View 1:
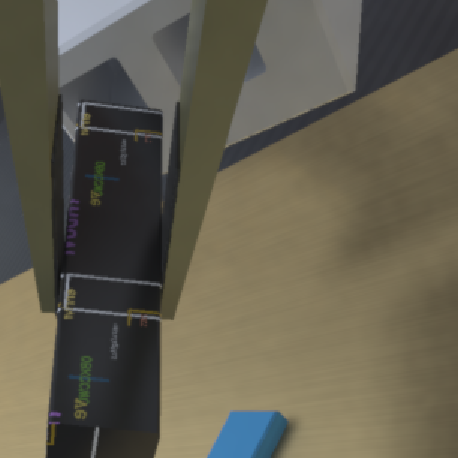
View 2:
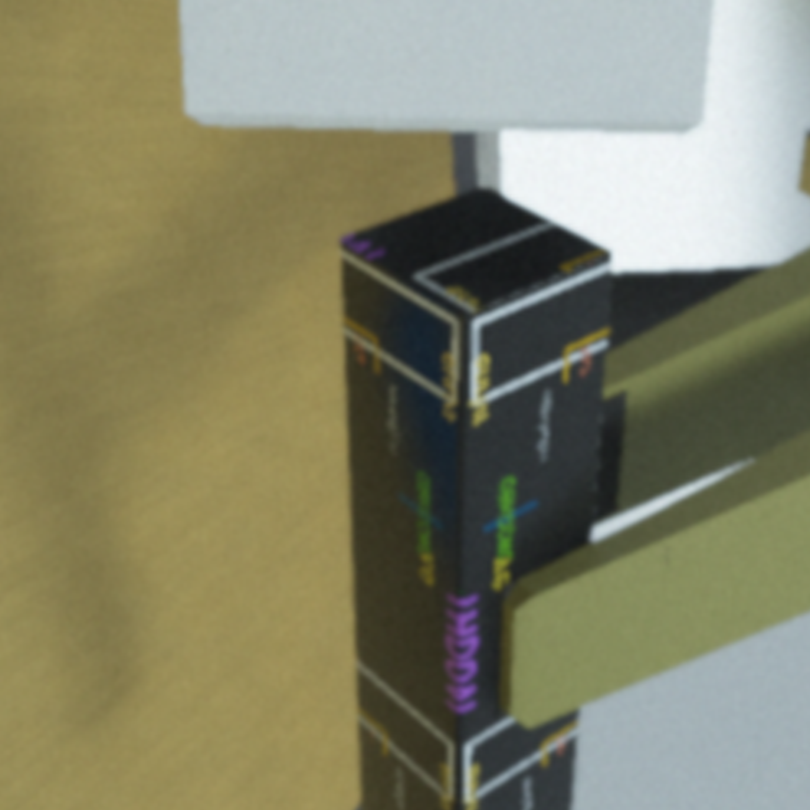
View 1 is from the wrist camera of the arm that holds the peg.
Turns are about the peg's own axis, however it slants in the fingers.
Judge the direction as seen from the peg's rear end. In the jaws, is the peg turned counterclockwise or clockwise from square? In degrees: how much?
4 degrees clockwise
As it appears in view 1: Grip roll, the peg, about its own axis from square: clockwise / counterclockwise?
clockwise
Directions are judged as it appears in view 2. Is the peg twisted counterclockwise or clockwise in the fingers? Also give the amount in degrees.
4 degrees counterclockwise
